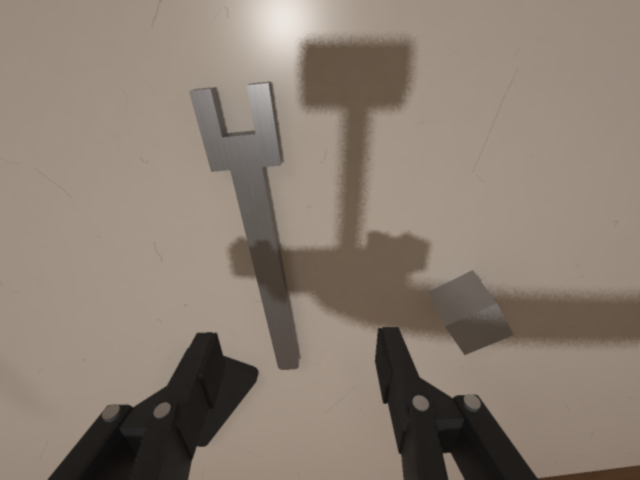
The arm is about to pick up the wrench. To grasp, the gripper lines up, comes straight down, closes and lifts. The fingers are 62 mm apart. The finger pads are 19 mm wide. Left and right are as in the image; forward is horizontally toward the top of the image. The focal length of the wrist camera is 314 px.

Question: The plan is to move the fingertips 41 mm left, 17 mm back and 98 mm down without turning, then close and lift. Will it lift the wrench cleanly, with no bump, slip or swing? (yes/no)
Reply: yes

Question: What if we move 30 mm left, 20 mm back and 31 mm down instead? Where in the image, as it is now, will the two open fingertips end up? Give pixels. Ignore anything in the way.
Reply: [185, 327] and [304, 323]

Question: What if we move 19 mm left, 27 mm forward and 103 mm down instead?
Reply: [226, 190] and [323, 187]
